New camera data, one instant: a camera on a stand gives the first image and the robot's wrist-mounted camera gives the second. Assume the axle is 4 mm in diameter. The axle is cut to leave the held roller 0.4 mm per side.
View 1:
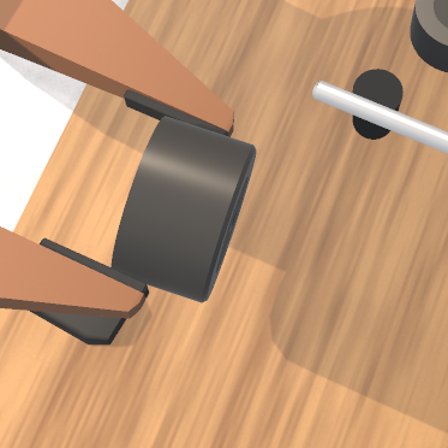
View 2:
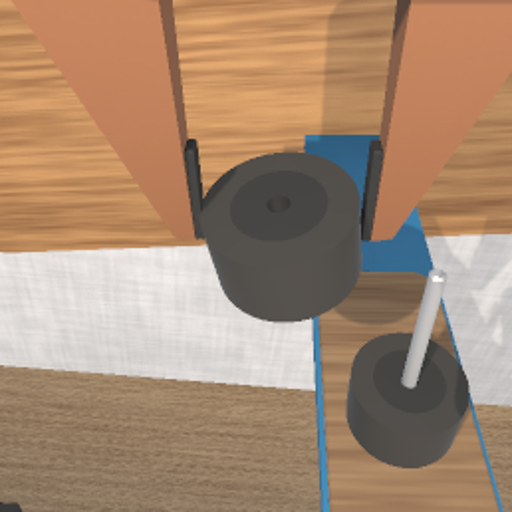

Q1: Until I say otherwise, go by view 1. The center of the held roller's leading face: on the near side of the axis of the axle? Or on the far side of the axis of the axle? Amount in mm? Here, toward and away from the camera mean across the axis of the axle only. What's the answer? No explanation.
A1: near side, 12.2 mm
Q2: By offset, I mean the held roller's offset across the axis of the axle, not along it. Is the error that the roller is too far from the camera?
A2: No
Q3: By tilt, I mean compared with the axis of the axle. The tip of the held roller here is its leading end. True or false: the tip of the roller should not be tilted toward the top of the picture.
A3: True
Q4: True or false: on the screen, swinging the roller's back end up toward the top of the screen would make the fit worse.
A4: False
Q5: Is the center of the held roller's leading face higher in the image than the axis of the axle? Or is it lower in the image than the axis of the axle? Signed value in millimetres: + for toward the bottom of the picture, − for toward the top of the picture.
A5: 31.2
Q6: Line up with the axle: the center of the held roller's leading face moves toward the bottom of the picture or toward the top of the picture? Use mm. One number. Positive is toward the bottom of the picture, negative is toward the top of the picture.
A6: -31.2
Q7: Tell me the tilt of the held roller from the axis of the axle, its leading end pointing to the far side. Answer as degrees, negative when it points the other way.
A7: 8
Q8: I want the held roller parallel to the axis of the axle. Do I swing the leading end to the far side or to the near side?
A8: near side
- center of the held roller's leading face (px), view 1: (232, 225)
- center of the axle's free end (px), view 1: (314, 88)
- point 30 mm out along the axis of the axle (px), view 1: (182, 33)
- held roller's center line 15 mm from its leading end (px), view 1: (158, 200)
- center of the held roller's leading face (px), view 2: (289, 263)
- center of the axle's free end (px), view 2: (438, 273)
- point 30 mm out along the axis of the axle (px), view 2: (468, 163)
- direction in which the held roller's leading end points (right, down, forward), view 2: [0.14, 0.69, 0.71]
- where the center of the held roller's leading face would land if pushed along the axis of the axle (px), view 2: (289, 271)
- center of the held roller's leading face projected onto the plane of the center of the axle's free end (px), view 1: (244, 230)
